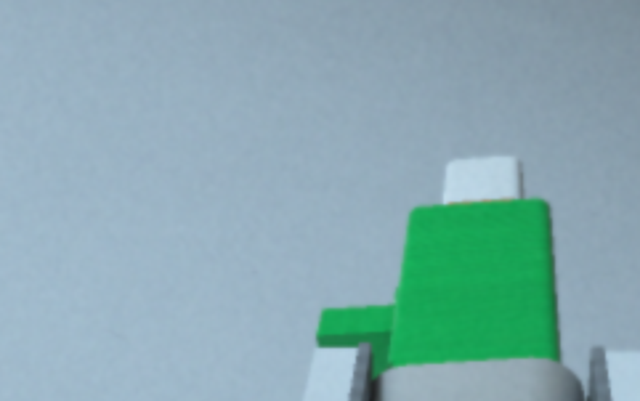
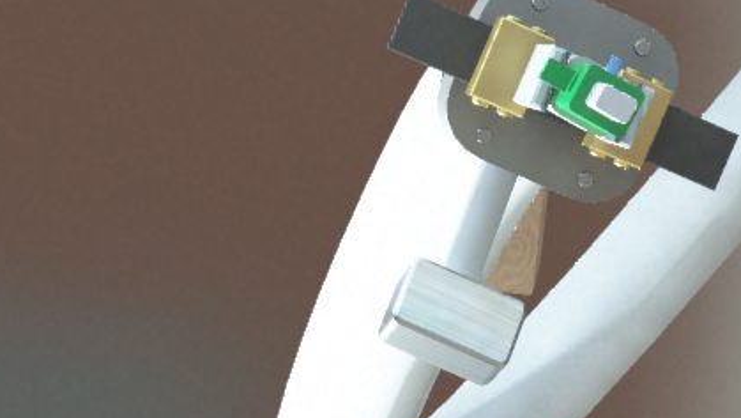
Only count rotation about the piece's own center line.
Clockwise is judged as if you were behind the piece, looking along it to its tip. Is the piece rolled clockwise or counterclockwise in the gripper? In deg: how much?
6 deg counterclockwise

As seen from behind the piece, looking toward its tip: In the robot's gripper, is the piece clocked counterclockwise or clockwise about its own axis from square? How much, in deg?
6 deg counterclockwise

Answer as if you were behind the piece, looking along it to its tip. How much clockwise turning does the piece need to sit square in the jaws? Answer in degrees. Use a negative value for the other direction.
6

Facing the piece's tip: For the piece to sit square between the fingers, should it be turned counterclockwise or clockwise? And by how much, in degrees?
6 deg counterclockwise
